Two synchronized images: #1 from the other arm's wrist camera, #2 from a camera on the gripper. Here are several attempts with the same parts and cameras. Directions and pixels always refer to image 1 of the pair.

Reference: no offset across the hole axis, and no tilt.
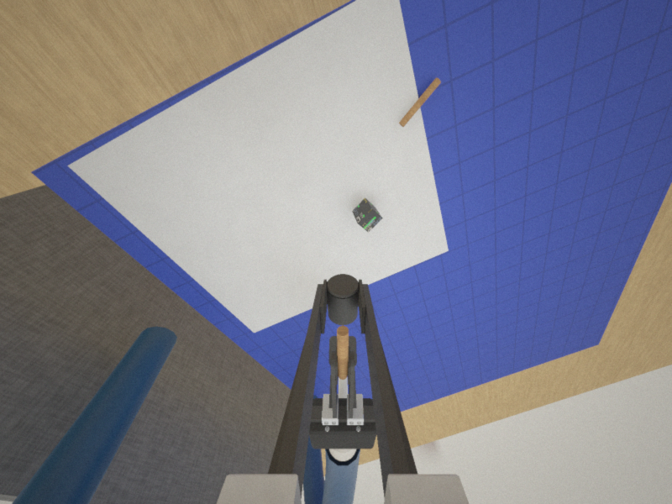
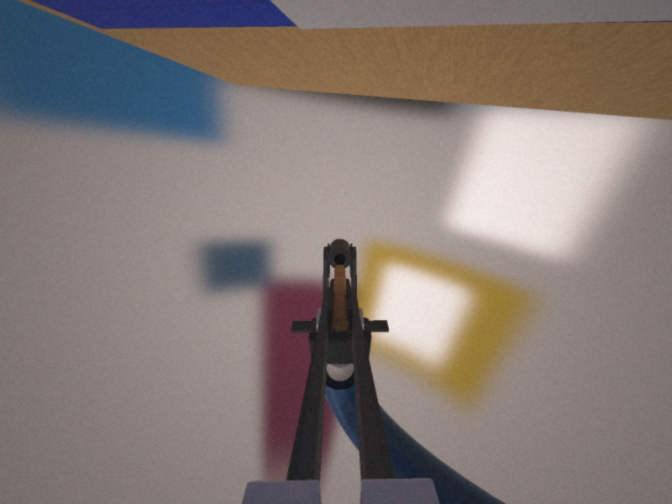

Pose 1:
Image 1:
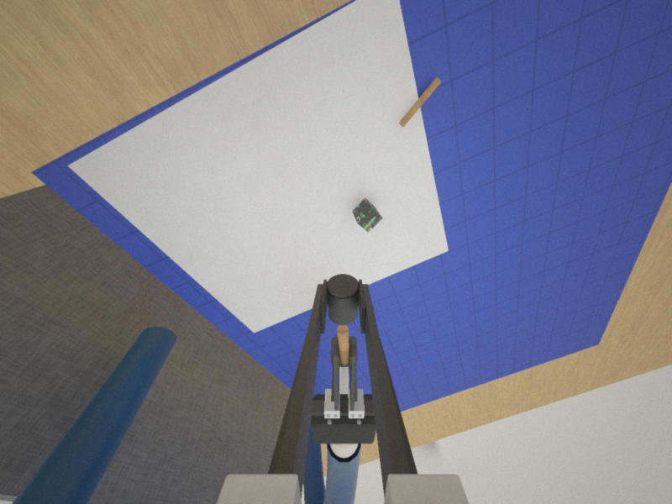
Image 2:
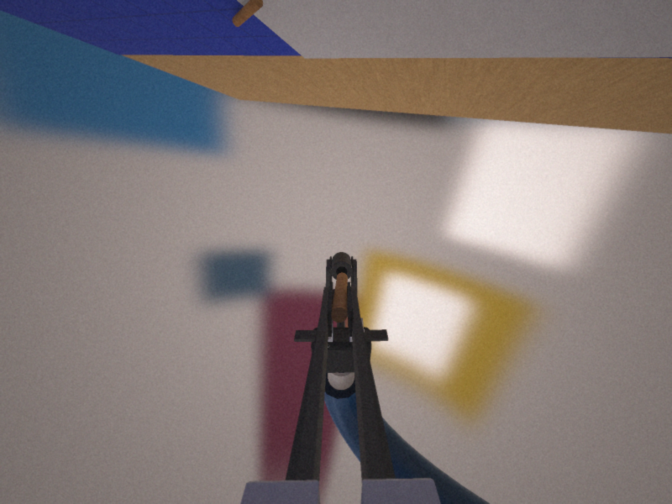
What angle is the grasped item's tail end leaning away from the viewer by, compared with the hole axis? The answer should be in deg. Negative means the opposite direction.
9.0
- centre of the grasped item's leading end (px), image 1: (342, 329)

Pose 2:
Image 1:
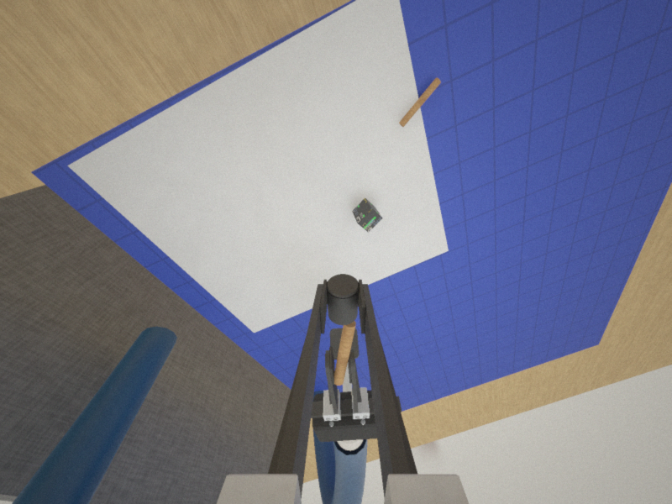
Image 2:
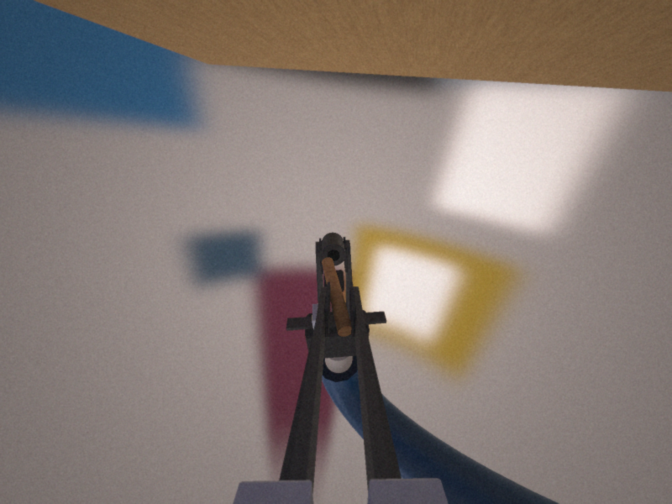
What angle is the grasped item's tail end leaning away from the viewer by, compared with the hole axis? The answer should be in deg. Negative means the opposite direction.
-9.4
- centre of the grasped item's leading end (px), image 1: (349, 322)

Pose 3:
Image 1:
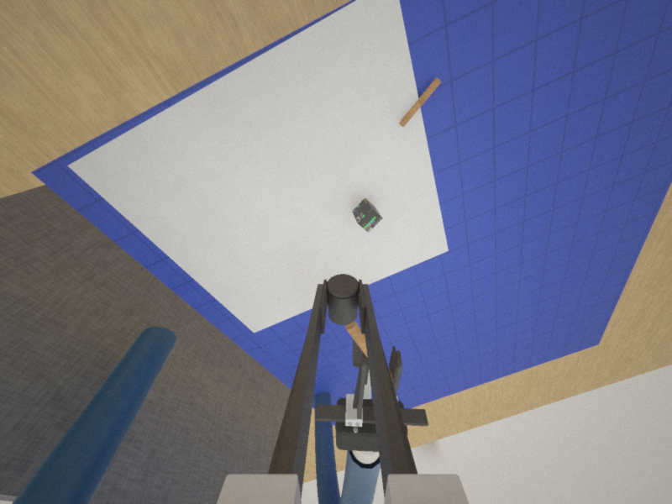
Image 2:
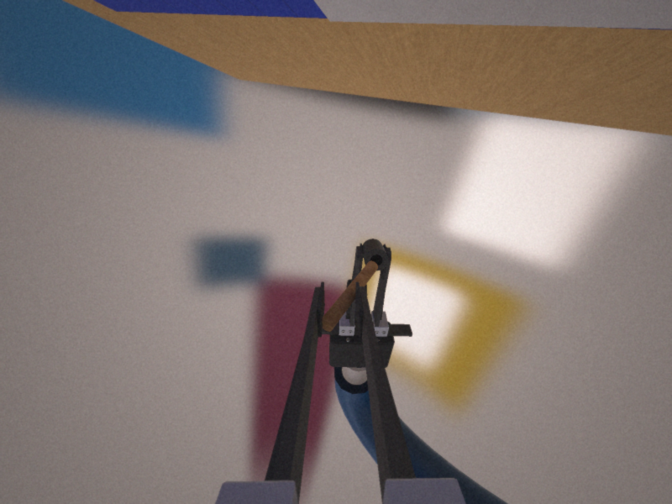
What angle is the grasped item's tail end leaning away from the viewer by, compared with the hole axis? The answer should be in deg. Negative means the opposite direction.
-12.2
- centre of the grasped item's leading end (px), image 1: (350, 325)
